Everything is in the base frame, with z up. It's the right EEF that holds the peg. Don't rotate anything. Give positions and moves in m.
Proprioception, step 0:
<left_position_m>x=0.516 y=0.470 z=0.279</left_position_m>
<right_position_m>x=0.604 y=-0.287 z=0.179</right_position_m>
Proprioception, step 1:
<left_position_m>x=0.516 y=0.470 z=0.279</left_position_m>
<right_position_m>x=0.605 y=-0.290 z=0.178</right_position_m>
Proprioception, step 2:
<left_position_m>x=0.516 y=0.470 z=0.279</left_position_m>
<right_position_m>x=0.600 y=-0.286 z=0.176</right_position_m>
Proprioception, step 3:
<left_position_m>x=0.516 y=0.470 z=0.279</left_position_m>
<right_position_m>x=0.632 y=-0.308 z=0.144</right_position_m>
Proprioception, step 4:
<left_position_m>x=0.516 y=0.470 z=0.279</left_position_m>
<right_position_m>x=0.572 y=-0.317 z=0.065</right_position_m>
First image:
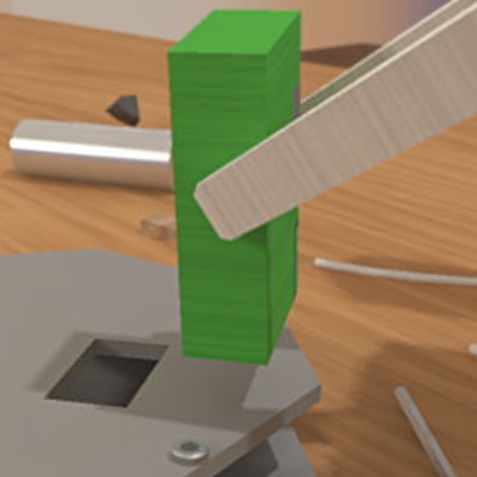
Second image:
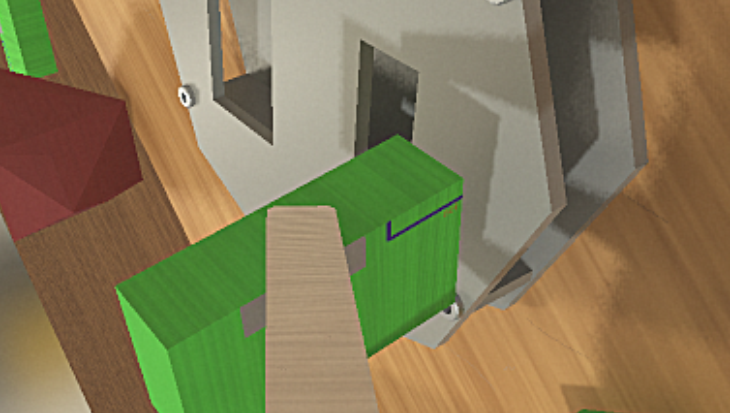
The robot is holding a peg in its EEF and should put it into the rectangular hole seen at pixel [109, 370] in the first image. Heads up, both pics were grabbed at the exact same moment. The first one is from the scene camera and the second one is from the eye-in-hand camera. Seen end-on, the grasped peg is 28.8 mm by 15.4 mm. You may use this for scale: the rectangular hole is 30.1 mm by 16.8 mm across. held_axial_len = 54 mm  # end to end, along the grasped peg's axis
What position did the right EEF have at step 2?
x=0.600 y=-0.286 z=0.176
